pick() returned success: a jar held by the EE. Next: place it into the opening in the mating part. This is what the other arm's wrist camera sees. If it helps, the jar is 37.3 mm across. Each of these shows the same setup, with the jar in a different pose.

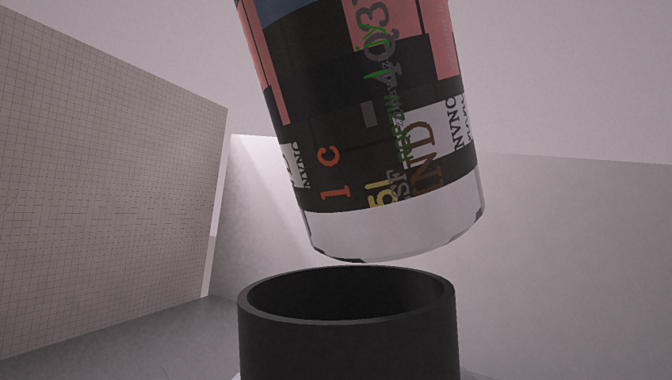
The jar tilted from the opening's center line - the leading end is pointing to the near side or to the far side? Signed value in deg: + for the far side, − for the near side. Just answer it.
+15.2
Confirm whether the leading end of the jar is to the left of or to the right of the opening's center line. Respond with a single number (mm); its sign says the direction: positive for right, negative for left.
+11.8
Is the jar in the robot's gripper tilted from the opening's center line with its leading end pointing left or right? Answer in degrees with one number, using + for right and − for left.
+11.3
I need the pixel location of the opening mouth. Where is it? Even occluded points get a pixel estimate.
[344, 285]

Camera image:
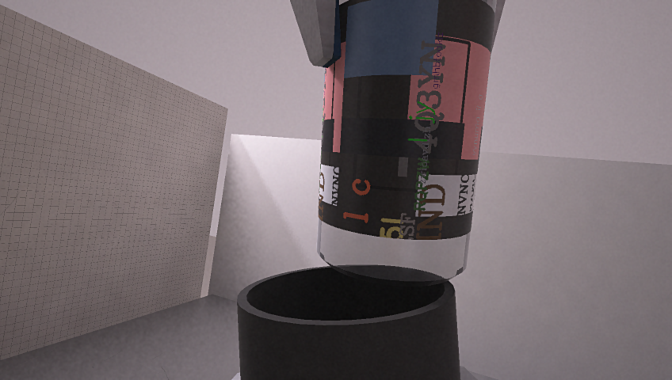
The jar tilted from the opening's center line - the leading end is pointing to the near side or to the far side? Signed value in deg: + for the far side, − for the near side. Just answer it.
+8.9
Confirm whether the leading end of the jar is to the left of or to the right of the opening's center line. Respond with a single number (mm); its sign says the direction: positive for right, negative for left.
+10.9
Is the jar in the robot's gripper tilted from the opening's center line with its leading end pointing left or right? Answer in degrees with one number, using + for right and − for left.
-6.9
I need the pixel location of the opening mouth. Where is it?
[344, 285]

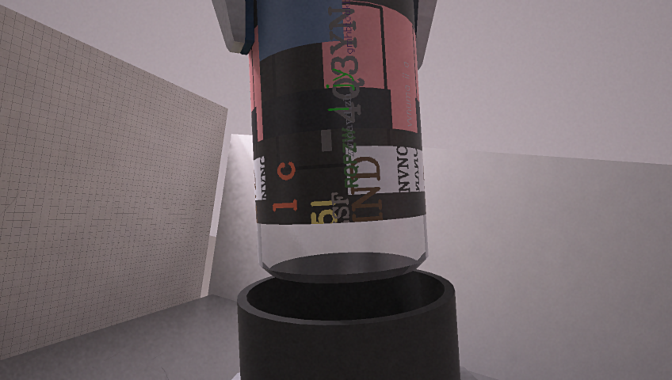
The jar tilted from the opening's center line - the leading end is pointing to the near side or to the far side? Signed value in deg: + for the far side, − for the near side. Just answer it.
0.0
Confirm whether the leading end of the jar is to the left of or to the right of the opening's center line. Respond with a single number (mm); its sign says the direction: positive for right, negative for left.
0.0
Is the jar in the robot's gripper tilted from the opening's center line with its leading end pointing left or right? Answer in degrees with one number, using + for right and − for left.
0.0
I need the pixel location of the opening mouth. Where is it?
[344, 285]

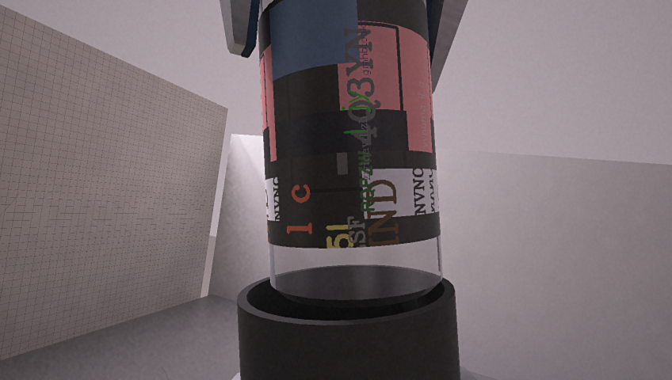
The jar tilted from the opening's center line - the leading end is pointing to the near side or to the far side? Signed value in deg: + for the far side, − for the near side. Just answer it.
0.0
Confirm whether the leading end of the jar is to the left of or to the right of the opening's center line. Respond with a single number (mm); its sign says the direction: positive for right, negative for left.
+2.5
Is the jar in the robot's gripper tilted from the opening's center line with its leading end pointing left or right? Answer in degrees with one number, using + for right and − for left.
0.0
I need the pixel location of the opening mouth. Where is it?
[344, 285]

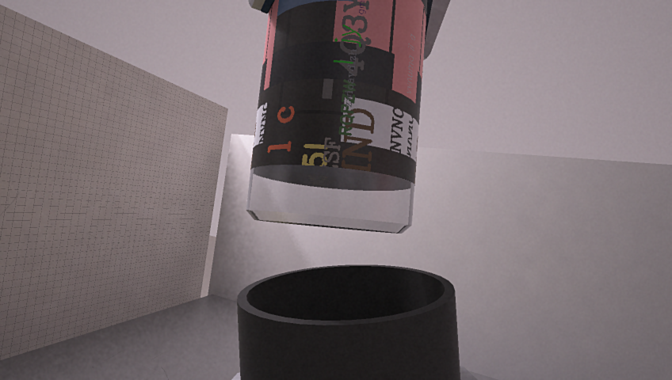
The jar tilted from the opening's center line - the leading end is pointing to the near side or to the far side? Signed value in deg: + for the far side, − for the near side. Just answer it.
-4.2
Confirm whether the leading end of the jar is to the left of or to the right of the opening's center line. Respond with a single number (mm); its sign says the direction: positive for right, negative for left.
-3.0
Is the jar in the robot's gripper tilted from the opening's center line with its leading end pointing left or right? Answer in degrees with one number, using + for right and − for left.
-8.2
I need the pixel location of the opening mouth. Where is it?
[344, 285]

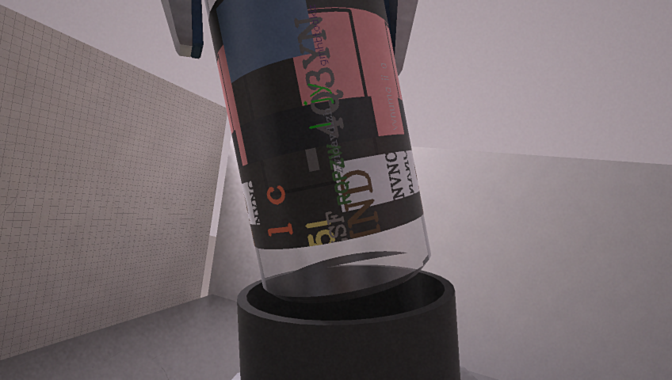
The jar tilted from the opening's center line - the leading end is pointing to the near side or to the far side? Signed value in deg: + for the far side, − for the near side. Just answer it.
+3.6
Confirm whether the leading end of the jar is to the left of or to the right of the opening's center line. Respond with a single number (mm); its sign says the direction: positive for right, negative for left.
+0.9
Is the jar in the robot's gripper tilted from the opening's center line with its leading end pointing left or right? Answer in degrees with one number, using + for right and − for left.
+8.0
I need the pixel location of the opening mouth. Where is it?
[344, 285]
